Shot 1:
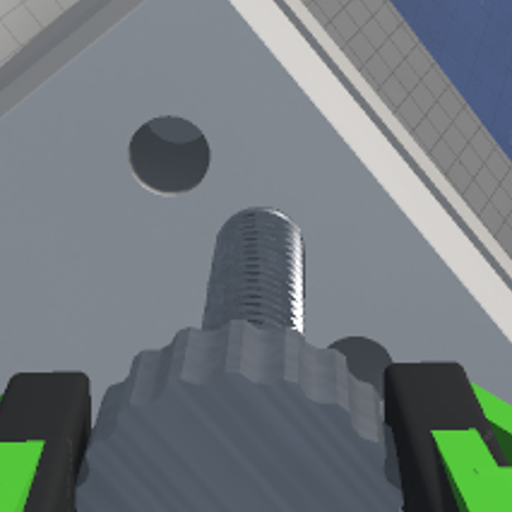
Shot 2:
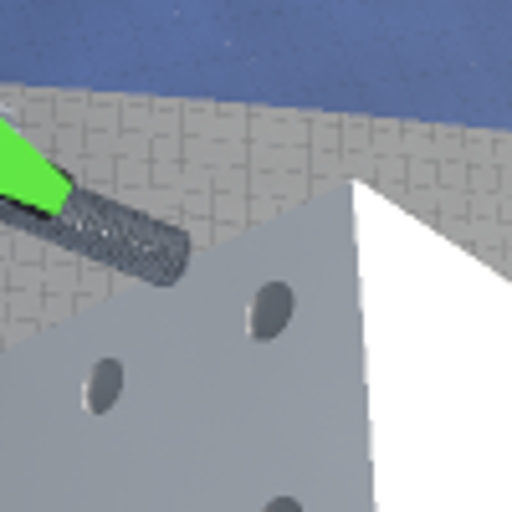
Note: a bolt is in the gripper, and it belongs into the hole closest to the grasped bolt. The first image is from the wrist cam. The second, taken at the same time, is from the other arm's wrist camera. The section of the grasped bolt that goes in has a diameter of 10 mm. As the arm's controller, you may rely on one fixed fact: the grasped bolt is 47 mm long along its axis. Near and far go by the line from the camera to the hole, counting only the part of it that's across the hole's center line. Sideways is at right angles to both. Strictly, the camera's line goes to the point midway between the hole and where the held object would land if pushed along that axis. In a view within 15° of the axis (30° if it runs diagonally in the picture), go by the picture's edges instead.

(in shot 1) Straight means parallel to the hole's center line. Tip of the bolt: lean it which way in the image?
Left
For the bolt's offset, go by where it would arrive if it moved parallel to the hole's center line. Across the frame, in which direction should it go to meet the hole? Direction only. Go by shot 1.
left
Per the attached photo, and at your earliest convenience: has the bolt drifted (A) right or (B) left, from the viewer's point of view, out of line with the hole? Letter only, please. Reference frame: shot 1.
A
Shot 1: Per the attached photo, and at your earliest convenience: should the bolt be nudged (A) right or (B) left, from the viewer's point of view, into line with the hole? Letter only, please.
B
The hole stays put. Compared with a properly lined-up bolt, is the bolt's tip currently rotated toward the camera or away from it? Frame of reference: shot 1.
The tip is rotated 5° toward the camera.
